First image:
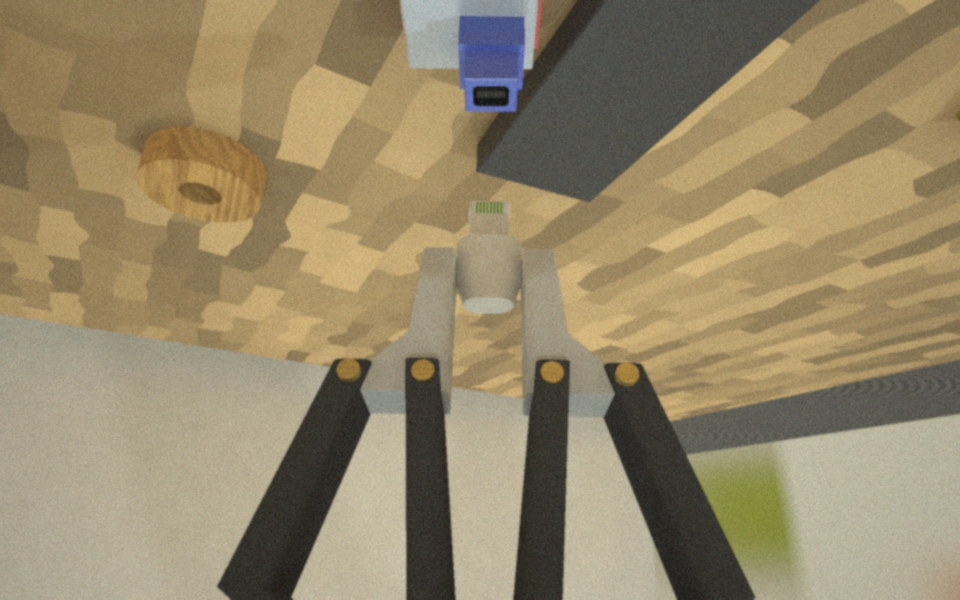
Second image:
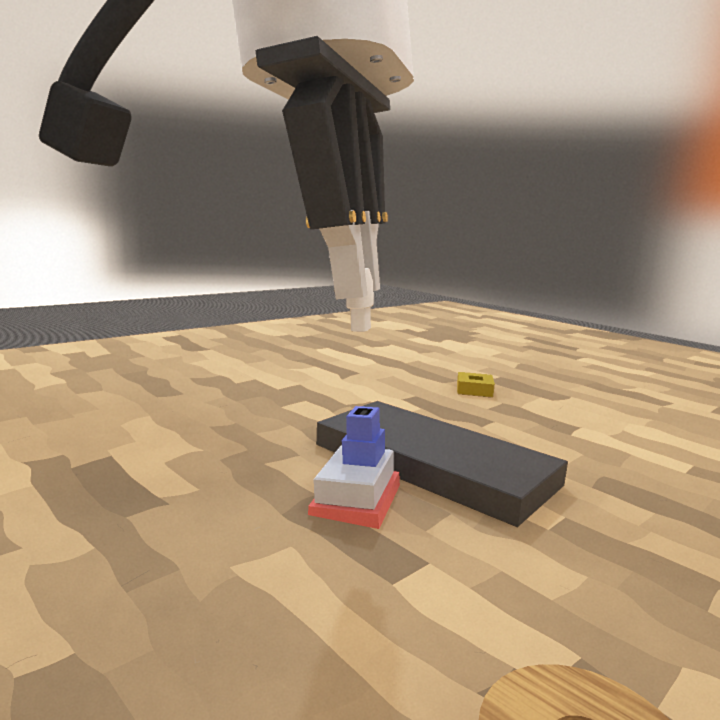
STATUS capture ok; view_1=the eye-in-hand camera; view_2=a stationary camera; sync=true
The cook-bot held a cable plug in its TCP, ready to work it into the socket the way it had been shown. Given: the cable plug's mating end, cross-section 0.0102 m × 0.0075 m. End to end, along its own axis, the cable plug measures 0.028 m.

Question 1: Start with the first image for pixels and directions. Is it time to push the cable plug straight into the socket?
Yes. It's lined up and straight, so push it straight in.
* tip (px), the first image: (489, 209)
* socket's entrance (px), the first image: (490, 96)
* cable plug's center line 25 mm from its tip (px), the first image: (488, 294)
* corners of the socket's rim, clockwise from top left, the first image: (472, 85), (509, 86), (508, 106), (472, 106)
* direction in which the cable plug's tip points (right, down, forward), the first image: [0.02, -0.88, 0.47]
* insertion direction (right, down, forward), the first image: [0.02, -0.89, 0.46]
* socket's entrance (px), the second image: (363, 411)
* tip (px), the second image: (361, 329)
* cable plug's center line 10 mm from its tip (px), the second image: (360, 308)
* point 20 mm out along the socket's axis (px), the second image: (362, 371)
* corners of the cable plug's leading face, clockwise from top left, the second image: (350, 331), (356, 327), (371, 328), (365, 332)
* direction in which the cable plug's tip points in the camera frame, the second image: [0.03, 0.97, 0.23]
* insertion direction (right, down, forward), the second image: [0.03, 0.97, 0.24]
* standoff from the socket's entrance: 40 mm
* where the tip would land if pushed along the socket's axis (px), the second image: (363, 411)
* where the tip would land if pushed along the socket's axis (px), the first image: (490, 96)
